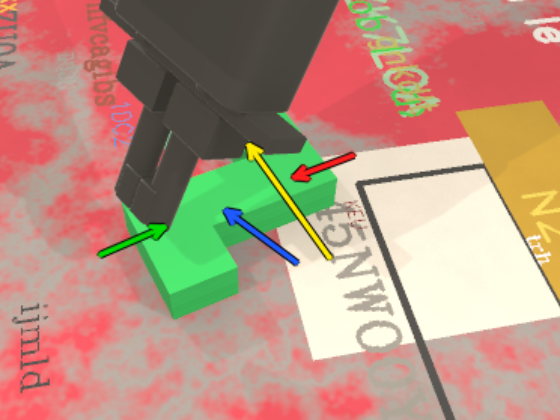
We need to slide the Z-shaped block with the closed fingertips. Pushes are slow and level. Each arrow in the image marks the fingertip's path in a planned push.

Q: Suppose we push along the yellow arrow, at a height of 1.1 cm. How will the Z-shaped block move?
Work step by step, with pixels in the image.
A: The push goes from (329, 257) to (249, 145).
In the image, it goes mostly up.
The center of mass is at (231, 204).
The push's line passes right of the center of mass.
Pushing up, right of the center of mass, turns it counterclockwise.
Answer: It slides, and turns counterclockwise by about 50° (seen from above).
